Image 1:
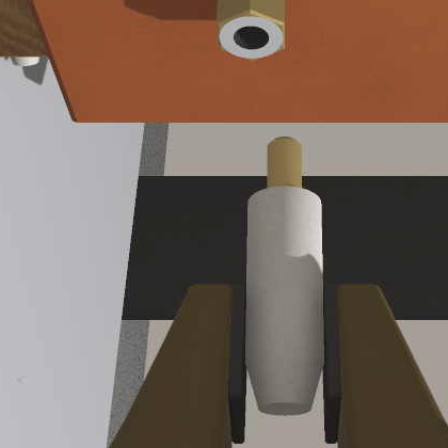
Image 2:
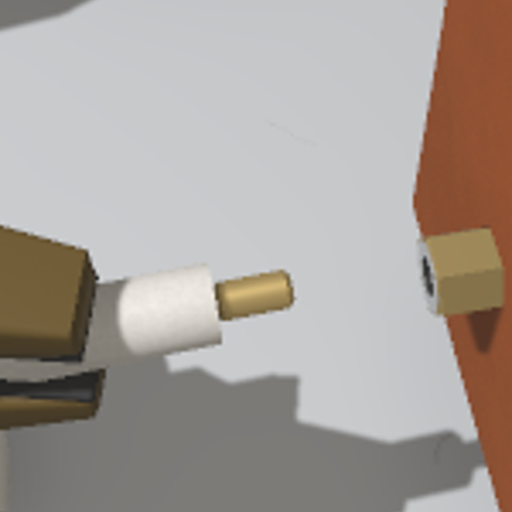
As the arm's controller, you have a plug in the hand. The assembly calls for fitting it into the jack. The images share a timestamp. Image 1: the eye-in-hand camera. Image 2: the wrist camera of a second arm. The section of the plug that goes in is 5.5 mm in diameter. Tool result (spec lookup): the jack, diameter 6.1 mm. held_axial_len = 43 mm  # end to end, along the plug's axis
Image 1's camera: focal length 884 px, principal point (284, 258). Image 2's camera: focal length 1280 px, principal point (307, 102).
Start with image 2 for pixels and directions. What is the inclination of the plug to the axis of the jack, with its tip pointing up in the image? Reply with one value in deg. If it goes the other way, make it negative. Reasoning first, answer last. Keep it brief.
Tip at (291, 287)
20 mm back along its center line: (149, 316)
If it were straight, that would be at (149, 311)
The difference has a component of 4.4 px down in the image
At about 7.32 px/mm, that's 4.4 / 7.32 = 0.6 mm
Its rear end leans asin(0.6 / 20) = 2° that way, so its tip points up in the image
Final answer: 2
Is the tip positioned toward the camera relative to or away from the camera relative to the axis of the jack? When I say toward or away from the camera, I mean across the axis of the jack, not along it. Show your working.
Image 2: tip at (291, 287), jack at (427, 277)
Image 1: tip at (284, 142), jack at (251, 37)
Let g be the gap along the axis, d the offset away from image 2's camera, and s the offset downward in image 2
s ≈ -1.7 mm
In image 2 it looks 19.0 mm out along the axis: 0.98 g + 0.2 d = 19.0
In image 1 it looks 5.7 mm across the axis (right is positive): -0.91 d - 0.4 s = 5.7
Solving: g = 20.5 mm, d = -5.5 mm
Final answer: Toward
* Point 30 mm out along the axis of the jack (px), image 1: (247, 191)
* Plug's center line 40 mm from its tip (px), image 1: (284, 385)
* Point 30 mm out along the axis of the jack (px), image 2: (224, 311)
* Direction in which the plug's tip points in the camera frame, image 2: [0.97, -0.17, 0.15]
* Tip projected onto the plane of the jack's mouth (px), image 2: (433, 264)
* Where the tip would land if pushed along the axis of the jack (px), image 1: (284, 41)
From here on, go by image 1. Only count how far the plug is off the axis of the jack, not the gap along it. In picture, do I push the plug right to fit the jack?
No
